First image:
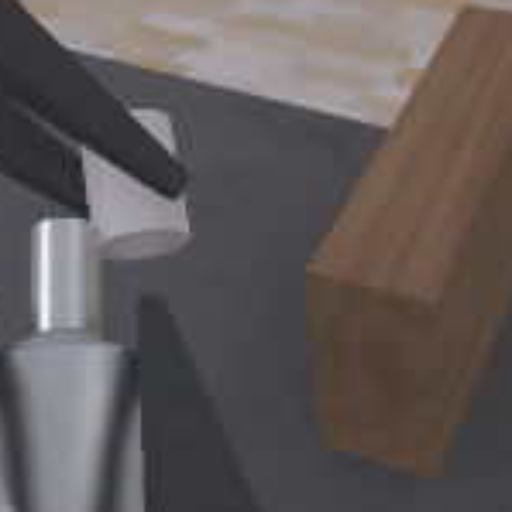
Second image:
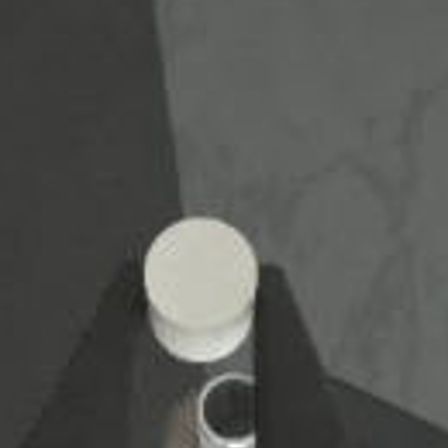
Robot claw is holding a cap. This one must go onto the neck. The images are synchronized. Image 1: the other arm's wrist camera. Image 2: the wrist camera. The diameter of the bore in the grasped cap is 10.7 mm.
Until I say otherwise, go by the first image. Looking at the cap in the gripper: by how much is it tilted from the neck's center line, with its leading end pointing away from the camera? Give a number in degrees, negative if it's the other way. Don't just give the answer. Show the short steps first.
Leading end at (143,245)
10 mm back along its center line: (132,182)
If it were straight, that would be at (141,184)
The difference has a component of 2.7 px nearer to the camera
At about 2.78 px/mm, that's 2.7 / 2.78 = 1.0 mm
Its rear end leans asin(1.0 / 10) = 6° that way, so its leading end points further from the camera
So: 6

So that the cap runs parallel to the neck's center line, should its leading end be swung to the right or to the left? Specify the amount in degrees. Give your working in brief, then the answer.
Leading end at (143,245)
10 mm back along its center line: (132,182)
If it were straight, that would be at (141,184)
The difference has a component of 8.5 px to the left
At about 6.57 px/mm, that's 8.5 / 6.57 = 1.3 mm
Its rear end leans asin(1.3 / 10) = 7° that way, so its leading end points to the right
So: 7° left

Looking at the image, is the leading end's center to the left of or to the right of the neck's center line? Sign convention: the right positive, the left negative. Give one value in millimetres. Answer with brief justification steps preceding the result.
Leading end at (143,245), neck at (65,231)
Gap along the axis ≈ 1.3 mm
Pushed straight on, it lands at (143,253)
Its miss has a component of 77.7 px to the right
Scale that way ≈ 6.86 px/mm
Offset = 77.7 / 6.86 = 11.3 mm
So: 11.3

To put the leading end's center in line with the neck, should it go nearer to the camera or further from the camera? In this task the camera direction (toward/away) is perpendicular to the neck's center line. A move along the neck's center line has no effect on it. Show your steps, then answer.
The first image: leading end at (143,245), neck at (65,231)
The second image: leading end at (201,310), neck at (233,409)
Let g be the gap along the axis, d the offset away from the first image's camera, and s the offset to the right in the first image
s ≈ 11.3 mm
In the first image it looks -2.1 mm out along the axis: 0.92 g - 0.39 d + 0.01 s = -2.1
In the second image it looks -3.3 mm across the axis (right is positive): -0.91 d + 0.41 s = -3.3
Solving: g = 1.3 mm, d = 8.7 mm
So: Nearer
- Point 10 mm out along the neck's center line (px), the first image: (65,168)
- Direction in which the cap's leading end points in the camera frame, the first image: [0.13, 0.88, -0.45]
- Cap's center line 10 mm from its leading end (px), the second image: (200,291)
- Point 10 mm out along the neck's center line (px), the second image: (231,382)
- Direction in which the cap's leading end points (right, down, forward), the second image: [0.00, 0.47, 0.88]
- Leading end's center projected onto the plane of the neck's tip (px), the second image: (201,313)
